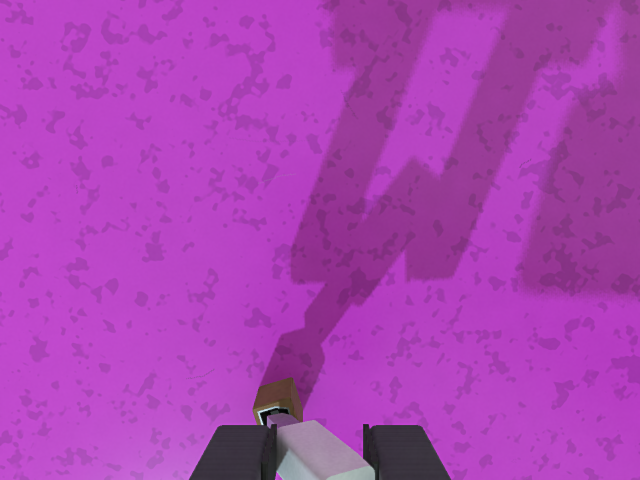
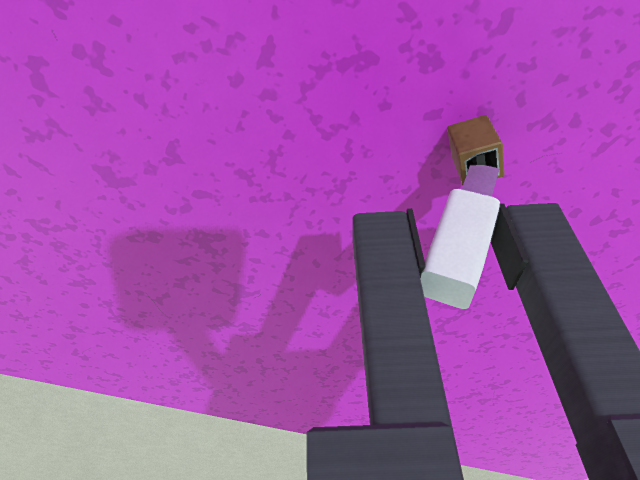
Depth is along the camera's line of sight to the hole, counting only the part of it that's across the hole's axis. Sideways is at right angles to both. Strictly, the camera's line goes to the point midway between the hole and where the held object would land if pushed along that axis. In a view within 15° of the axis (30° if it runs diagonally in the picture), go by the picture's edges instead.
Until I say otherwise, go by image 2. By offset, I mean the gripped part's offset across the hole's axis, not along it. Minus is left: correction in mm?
1 mm
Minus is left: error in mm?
-1 mm
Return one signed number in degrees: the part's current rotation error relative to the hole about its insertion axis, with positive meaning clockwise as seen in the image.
16.6
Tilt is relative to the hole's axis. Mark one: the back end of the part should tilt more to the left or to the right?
right
